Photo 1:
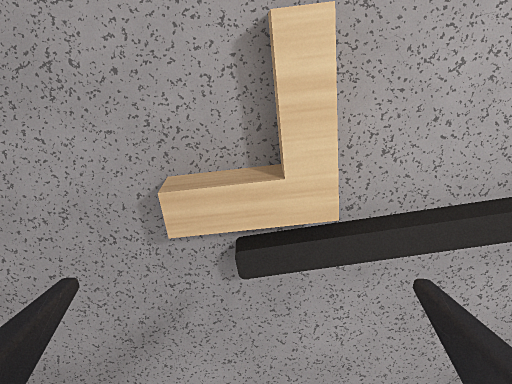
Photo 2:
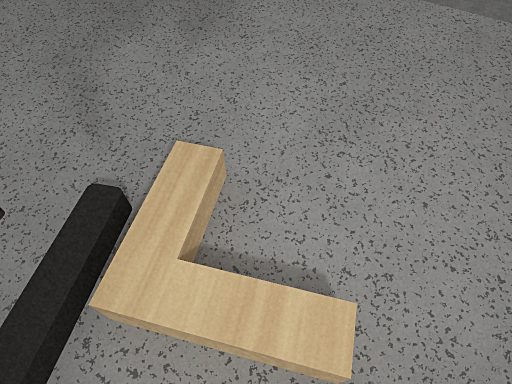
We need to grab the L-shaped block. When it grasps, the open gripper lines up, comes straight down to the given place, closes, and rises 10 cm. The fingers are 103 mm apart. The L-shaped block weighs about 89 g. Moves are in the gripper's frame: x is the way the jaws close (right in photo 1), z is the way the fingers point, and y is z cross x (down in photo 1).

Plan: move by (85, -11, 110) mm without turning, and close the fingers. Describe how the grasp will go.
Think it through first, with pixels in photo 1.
Open fingertips: (305, 149) and (477, 151)
Their height above the table: 11 mm
Way in: a finger hits the L-shaped block at (307, 153).
Answer: A finger hits the L-shaped block on the way in.

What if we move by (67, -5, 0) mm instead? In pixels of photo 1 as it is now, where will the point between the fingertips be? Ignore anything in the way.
(465, 271)

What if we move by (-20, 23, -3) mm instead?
(185, 347)
